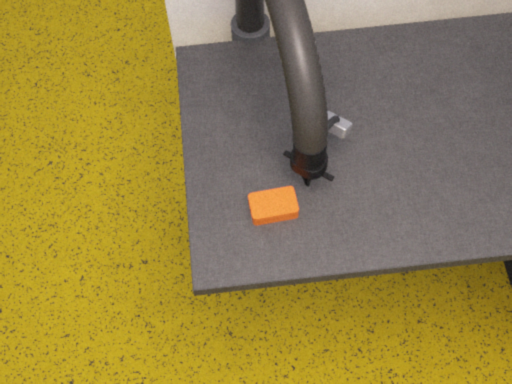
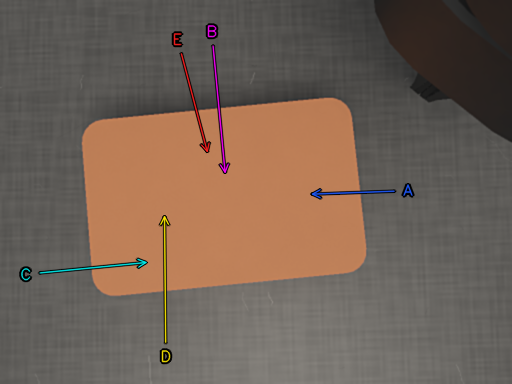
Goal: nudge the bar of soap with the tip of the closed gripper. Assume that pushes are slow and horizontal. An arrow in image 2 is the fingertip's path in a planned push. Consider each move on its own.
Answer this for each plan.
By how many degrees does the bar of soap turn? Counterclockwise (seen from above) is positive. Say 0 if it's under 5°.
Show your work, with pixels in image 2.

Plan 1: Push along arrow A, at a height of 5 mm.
Center of mass: [225, 197]
Path: [394, 191] to [312, 194]
Looking along the push, its line passes 1 mm right of the center of mass.
That leaves almost no lever to turn it.
Answer: 0

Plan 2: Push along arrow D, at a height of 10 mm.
Center of mass: [225, 197]
Path: [165, 342] to [164, 216]
Looking along the push, its line passes 22 mm left of the center of mass.
Pushing on the left turns it clockwise.
Answer: -26
